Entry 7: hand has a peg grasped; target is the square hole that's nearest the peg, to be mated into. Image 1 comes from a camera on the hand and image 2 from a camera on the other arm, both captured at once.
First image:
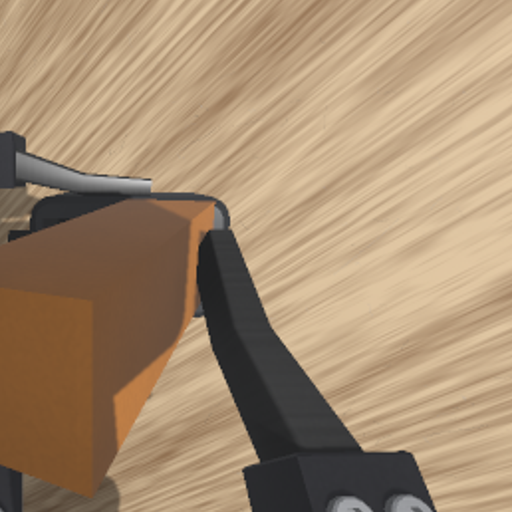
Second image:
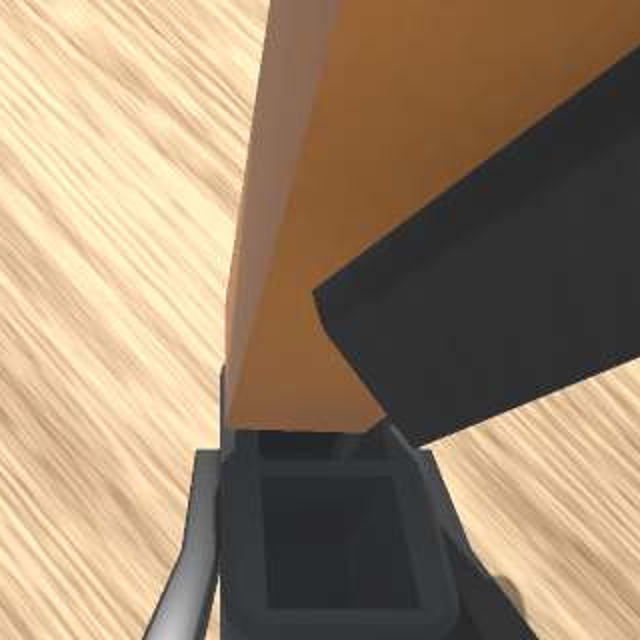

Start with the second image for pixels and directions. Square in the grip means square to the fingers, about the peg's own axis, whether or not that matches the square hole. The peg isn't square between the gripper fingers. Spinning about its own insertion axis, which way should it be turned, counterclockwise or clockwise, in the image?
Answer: clockwise
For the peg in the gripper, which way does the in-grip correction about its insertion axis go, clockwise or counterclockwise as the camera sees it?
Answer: clockwise
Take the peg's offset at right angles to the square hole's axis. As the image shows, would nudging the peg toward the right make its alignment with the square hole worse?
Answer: No
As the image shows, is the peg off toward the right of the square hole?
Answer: No
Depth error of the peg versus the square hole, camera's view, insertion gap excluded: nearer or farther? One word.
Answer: nearer
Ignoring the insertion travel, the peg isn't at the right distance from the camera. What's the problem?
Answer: It's too close to the camera.
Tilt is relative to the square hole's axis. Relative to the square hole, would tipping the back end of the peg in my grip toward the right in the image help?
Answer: No
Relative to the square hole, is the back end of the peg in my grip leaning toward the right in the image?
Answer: Yes
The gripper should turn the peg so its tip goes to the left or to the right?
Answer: So the tip goes to the right.
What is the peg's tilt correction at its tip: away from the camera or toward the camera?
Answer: The tip needs 16° toward the camera.
